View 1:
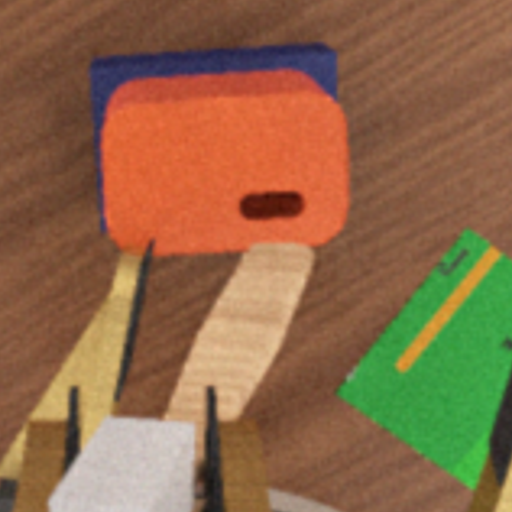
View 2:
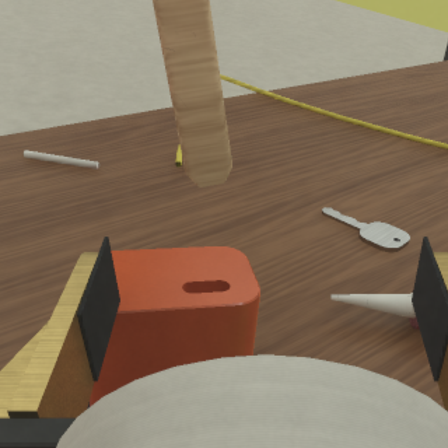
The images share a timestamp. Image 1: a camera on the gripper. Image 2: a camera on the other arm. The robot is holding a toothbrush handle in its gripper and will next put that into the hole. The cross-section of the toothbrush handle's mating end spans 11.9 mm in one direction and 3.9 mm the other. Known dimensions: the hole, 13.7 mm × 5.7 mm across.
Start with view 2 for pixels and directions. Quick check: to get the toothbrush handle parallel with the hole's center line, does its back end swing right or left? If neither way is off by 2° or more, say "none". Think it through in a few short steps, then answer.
Leading end at (211, 183)
30 mm back along its center line: (191, 64)
If it were straight, that would be at (218, 63)
The difference has a component of 26.8 px left
At about 4.46 px/mm, that's 26.8 / 4.46 = 6.0 mm
Its back end leans asin(6.0 / 30) = 12° that way, so its leading end points right
=> right

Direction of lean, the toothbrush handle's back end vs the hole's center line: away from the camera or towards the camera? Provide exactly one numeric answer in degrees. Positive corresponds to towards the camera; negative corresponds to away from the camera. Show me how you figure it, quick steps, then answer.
If it were straight, the toothbrush handle would be seen about 65° from end-on
It's seen about 63° from end-on
Its back end leans 65 - 63 = 2° towards the camera, so its leading end points away from the camera
=> 2

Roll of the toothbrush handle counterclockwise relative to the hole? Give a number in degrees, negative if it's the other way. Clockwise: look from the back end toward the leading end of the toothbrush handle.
-4
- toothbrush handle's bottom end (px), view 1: (283, 249)
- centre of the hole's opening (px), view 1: (272, 205)
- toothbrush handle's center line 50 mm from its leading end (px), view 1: (244, 327)
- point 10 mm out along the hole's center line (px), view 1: (276, 215)
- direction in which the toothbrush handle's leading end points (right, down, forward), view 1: [0.21, -0.36, 0.91]
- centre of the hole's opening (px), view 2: (206, 286)
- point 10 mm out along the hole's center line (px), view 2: (208, 256)
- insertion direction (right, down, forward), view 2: [-0.10, 0.84, 0.54]
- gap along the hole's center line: 32.9 mm
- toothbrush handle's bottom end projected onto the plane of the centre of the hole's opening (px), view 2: (204, 289)
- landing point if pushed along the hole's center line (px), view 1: (269, 212)

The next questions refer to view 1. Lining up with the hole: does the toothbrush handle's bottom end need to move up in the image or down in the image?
up
